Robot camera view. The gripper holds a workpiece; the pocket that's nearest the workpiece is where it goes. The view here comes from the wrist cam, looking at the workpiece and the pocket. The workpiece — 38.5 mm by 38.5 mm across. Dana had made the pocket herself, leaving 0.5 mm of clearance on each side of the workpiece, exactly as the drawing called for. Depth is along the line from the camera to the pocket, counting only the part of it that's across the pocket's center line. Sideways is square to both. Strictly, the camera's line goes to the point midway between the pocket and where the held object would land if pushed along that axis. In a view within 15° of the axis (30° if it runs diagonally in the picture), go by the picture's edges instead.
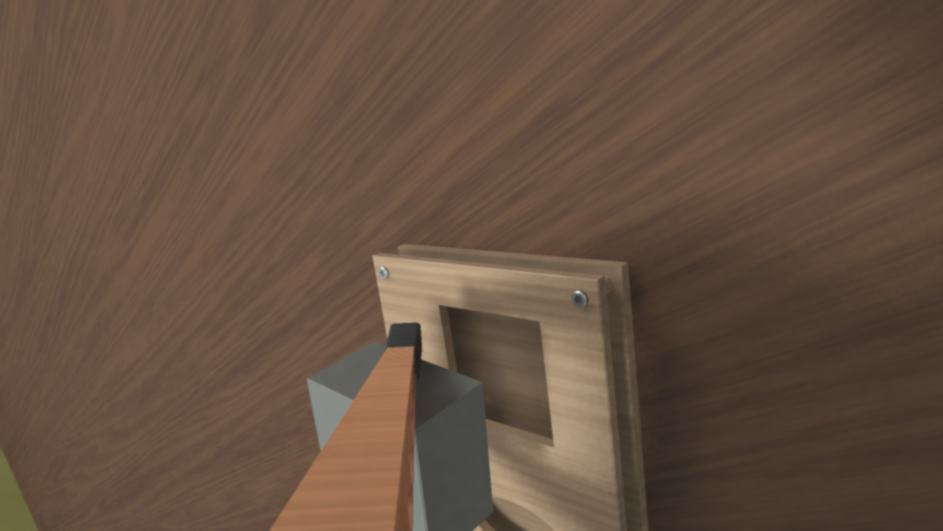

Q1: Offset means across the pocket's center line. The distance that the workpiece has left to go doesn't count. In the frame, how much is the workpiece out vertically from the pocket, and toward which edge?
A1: 3 mm, toward the bottom edge

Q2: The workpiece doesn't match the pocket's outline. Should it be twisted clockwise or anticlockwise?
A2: anticlockwise

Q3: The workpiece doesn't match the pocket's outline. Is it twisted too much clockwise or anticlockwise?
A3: clockwise

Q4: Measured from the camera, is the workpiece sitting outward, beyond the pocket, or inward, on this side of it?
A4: Inward

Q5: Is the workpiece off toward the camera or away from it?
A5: toward

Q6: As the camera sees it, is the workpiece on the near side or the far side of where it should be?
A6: the near side

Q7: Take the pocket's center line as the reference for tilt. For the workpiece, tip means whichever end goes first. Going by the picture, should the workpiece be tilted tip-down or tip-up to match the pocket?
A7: tip-down

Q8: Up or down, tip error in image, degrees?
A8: Up 1.8°

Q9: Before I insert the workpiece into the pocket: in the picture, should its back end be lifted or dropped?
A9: Lifted
